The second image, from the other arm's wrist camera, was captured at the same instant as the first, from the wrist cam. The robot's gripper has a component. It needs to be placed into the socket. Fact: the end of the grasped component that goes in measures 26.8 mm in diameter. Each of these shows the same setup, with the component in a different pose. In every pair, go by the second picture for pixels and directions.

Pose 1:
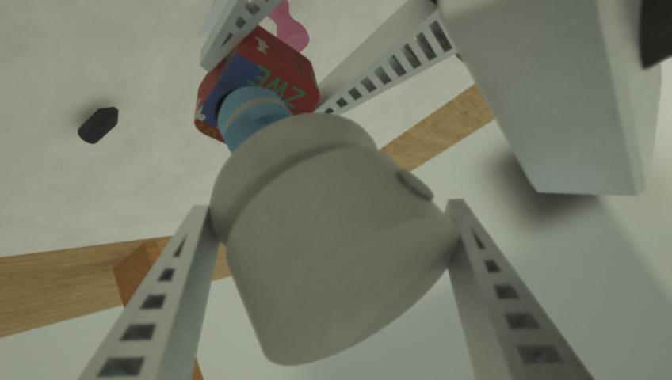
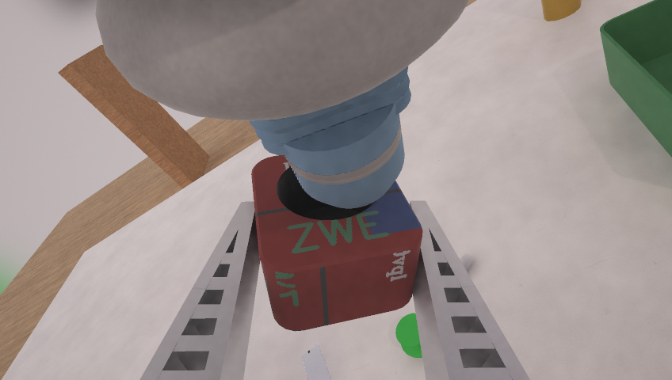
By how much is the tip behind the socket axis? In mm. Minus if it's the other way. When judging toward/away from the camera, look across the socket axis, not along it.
-5
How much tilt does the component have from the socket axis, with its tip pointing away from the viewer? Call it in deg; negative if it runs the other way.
14
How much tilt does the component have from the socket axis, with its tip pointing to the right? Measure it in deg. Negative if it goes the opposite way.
12
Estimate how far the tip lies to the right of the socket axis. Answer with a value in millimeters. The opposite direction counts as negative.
7
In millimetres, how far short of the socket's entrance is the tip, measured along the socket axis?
7 mm

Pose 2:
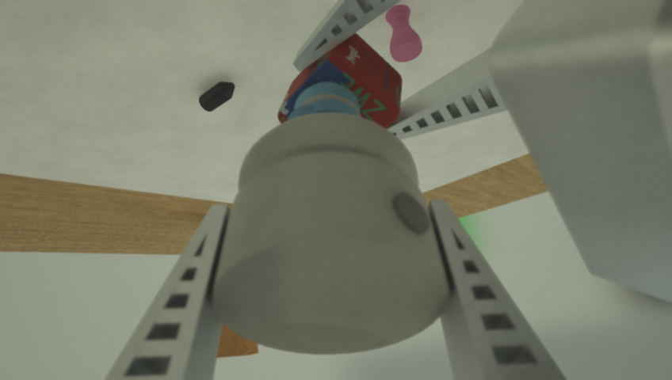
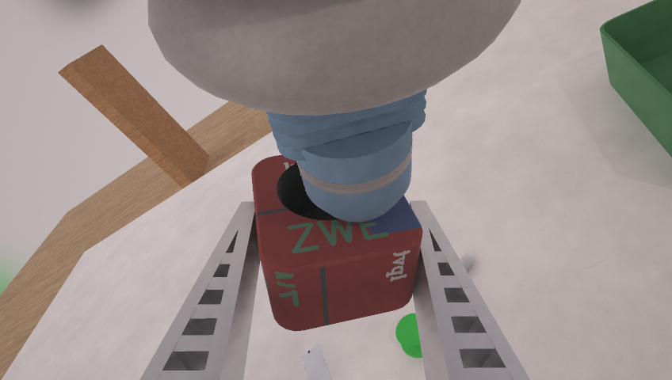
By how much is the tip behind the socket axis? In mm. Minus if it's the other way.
-6
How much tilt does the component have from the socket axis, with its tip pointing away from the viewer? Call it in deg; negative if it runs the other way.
9
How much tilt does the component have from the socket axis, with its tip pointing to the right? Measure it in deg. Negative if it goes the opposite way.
6
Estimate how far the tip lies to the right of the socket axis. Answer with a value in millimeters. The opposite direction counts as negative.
8
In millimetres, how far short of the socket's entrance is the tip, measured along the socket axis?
3 mm

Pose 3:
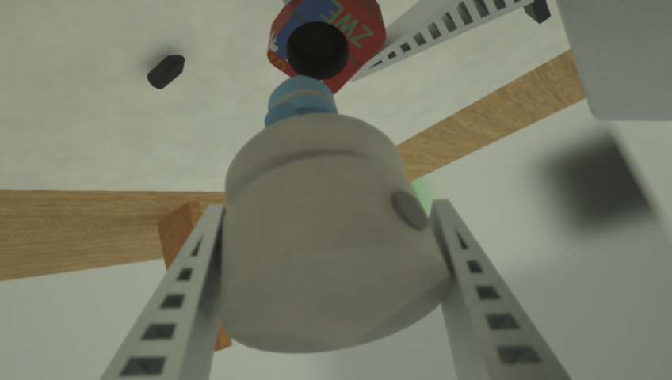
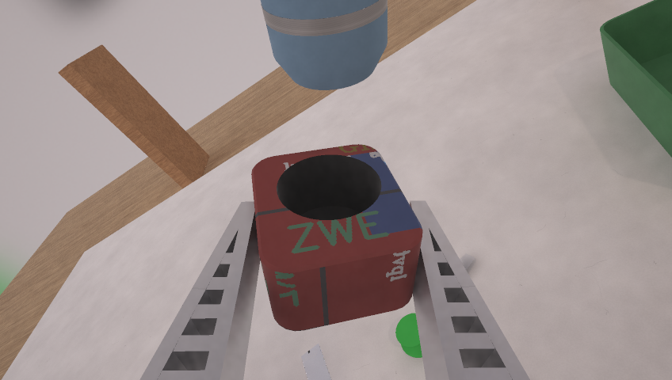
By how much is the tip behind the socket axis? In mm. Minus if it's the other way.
8
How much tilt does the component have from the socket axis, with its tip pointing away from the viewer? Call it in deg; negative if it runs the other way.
6
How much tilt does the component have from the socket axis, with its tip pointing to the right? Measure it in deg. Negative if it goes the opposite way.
5
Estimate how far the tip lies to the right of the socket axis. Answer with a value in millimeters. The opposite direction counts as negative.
2
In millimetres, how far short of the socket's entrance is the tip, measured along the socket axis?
30 mm

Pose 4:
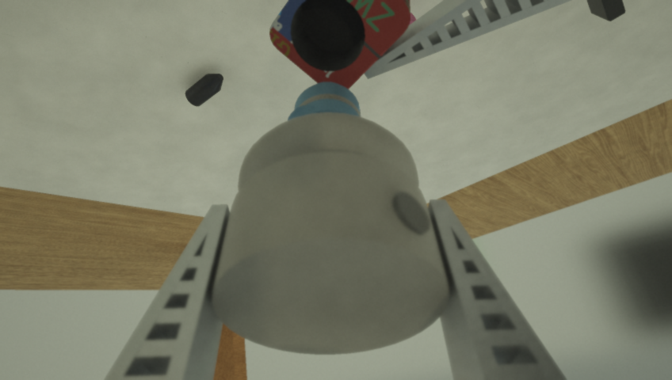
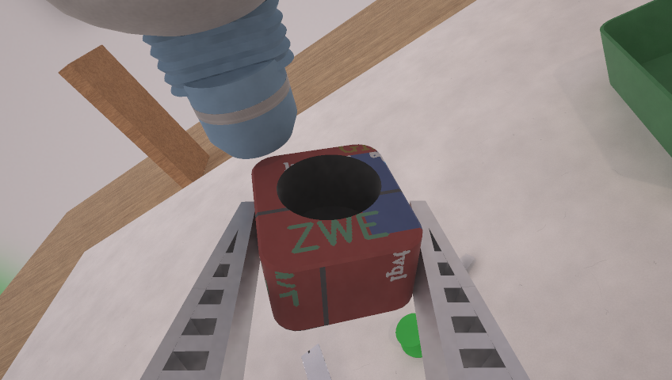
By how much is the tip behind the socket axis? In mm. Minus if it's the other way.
18
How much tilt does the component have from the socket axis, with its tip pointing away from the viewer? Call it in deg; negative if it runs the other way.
3
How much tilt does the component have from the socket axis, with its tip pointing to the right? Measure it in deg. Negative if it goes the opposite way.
10
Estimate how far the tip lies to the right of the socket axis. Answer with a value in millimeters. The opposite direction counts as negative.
-19
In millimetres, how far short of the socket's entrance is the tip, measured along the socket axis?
7 mm

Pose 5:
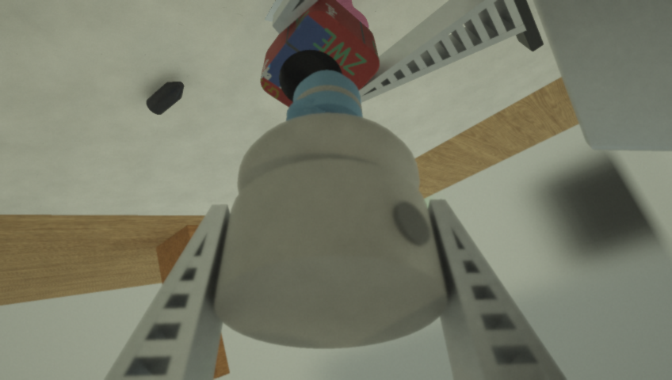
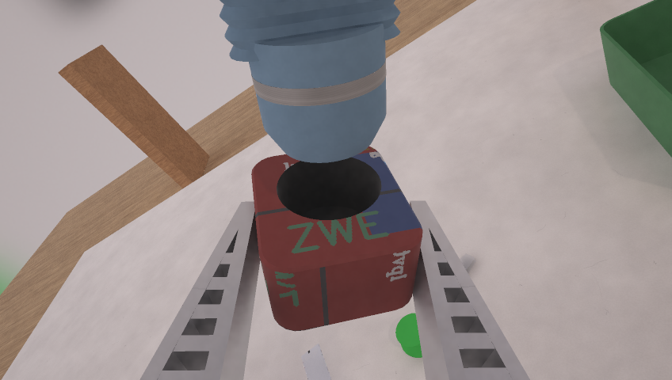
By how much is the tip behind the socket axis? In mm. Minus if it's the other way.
-9
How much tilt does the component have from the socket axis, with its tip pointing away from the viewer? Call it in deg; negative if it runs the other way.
-3
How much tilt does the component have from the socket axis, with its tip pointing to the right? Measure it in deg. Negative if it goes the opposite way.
4
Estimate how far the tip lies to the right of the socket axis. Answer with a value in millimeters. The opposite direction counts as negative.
0
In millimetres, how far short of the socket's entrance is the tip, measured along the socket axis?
21 mm
